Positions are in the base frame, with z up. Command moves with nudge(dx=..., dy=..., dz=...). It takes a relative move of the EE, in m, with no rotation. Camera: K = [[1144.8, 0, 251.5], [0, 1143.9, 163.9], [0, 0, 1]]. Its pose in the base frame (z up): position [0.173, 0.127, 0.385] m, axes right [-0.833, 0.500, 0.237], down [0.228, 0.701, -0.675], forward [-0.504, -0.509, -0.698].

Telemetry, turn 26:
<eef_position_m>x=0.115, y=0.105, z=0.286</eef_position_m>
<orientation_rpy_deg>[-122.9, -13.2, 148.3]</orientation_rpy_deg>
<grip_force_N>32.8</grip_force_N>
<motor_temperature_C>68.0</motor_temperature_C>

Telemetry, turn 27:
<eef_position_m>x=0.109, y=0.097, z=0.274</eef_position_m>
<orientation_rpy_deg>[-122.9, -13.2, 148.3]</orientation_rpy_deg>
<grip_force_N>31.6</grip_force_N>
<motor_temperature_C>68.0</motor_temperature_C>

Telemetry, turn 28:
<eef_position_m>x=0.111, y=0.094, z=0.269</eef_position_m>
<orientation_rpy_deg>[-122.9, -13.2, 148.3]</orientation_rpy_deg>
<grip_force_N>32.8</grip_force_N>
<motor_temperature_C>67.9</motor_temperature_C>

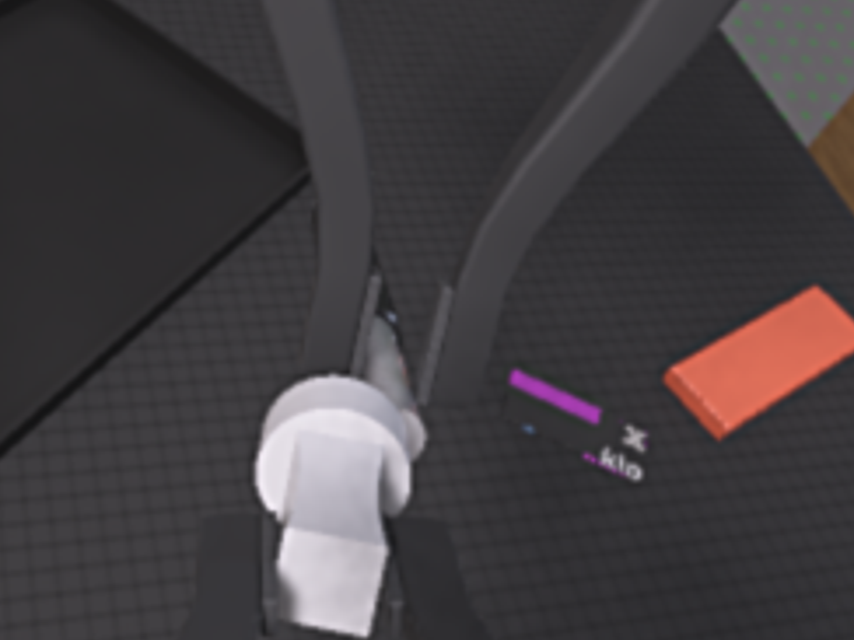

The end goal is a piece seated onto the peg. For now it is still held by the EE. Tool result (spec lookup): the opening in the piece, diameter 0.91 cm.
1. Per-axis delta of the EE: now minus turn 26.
x=-0.004, y=-0.011, z=-0.017
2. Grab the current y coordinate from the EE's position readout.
0.094
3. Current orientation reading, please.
[-122.9, -13.2, 148.3]
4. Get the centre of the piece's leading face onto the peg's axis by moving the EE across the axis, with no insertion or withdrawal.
nudge(dx=-0.006, dy=0.004, dz=0.002)
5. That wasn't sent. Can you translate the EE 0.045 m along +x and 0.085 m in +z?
nudge(dx=0.045, dy=0.000, dz=0.085)
